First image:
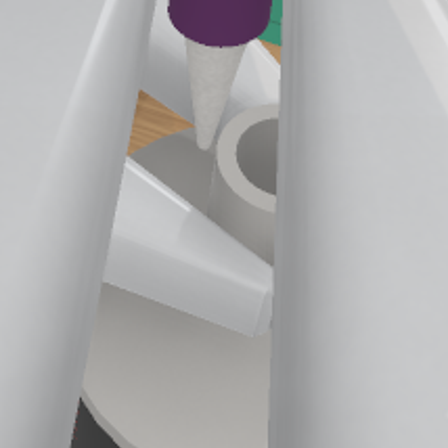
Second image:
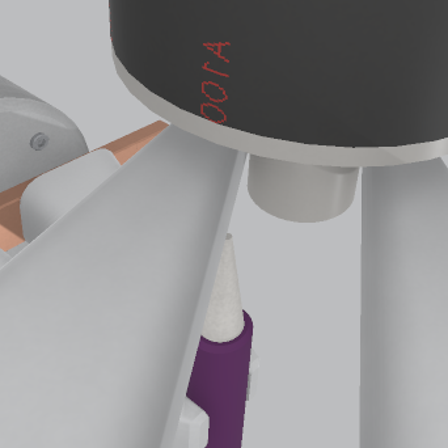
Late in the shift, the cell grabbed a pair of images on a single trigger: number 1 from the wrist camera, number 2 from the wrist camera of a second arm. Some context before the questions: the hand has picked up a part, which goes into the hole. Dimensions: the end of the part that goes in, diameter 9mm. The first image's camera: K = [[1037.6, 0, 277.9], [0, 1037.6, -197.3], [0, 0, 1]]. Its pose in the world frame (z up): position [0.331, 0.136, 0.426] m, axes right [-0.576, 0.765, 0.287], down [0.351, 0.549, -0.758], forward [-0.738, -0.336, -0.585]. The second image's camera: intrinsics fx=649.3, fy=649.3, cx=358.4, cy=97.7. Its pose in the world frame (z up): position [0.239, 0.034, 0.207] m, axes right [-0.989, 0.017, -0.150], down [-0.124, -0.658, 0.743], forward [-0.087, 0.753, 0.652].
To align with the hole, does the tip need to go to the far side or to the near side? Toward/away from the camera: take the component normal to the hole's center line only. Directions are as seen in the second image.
Far side
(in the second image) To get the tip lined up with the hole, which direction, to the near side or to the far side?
Far side
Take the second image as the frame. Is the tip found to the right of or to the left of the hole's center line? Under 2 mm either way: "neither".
Left
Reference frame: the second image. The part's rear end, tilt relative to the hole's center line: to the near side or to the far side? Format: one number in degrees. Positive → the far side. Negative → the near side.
-1
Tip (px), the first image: (204, 144)
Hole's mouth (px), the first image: (284, 156)
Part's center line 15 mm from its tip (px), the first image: (213, 62)
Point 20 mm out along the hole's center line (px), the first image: (304, 55)
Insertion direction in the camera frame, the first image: [-0.13, 0.85, 0.50]
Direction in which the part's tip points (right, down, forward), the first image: [-0.11, 0.86, 0.49]
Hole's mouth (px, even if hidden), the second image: (301, 186)
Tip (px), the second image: (227, 236)
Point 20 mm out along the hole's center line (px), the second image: (291, 265)
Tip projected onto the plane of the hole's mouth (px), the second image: (229, 200)
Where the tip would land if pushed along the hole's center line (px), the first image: (198, 185)
